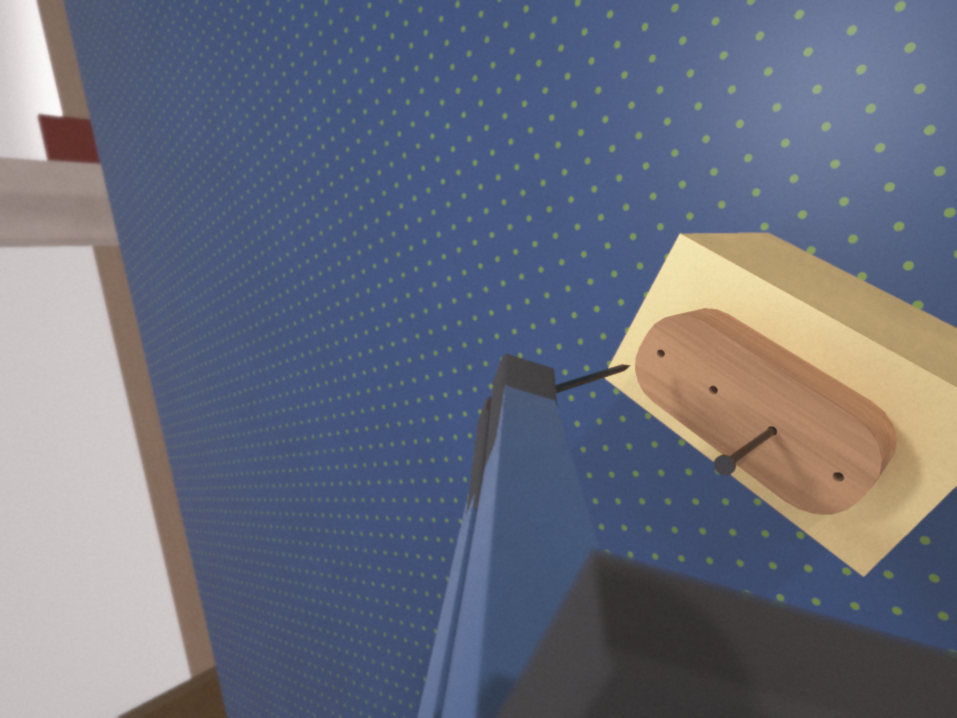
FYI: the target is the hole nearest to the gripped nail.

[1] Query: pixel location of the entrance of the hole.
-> (660, 353)
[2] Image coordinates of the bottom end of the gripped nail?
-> (629, 365)
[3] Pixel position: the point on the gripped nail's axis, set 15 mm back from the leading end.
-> (593, 377)
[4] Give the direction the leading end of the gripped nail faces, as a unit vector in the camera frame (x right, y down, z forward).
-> [0.78, -0.19, 0.60]
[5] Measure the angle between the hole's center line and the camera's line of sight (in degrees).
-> 28
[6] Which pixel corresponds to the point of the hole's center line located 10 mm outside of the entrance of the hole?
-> (644, 358)
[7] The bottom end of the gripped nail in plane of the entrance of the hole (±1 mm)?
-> No
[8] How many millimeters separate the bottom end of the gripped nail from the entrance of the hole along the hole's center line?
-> 18 mm
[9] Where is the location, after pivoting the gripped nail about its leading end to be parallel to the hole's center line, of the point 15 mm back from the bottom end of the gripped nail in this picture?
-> (599, 375)
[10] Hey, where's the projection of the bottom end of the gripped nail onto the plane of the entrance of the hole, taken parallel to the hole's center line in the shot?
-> (660, 355)
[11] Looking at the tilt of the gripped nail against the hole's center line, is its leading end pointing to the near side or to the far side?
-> Near side
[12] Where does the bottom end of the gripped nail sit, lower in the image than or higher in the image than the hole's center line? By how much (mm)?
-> 1 mm lower
